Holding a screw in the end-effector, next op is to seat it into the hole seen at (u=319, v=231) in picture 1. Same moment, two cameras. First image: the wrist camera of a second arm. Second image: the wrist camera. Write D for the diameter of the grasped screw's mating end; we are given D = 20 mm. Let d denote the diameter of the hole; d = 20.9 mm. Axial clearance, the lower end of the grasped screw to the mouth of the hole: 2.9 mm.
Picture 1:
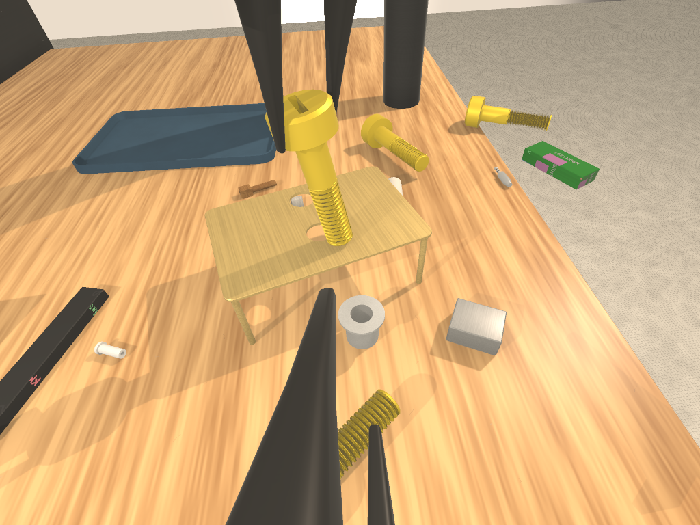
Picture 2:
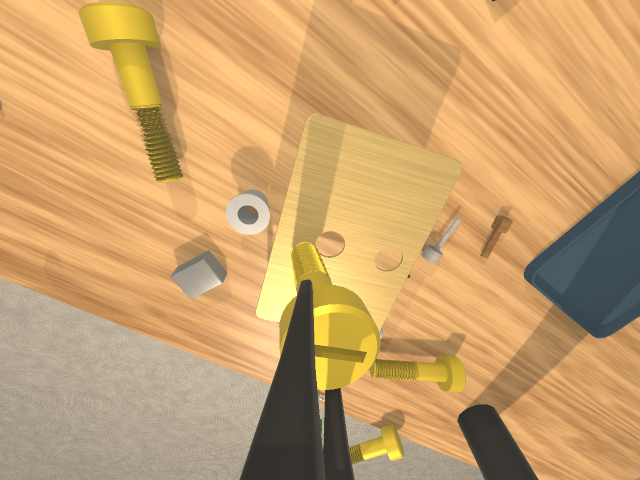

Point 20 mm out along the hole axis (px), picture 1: (316, 210)

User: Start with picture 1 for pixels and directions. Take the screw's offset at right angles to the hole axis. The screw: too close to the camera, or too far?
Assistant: Too close

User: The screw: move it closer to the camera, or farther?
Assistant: Farther
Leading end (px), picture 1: (340, 237)

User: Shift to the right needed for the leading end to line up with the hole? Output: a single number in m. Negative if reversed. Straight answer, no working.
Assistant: -0.014
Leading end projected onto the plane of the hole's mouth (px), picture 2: (305, 252)
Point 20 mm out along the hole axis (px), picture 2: (332, 258)

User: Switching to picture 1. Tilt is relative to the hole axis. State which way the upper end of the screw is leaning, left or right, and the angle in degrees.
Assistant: Left, 9.5 degrees
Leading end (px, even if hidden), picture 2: (305, 254)
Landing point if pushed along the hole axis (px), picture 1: (340, 240)
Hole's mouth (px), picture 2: (330, 244)
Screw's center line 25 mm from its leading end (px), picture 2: (309, 269)
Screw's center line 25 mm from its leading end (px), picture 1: (331, 211)
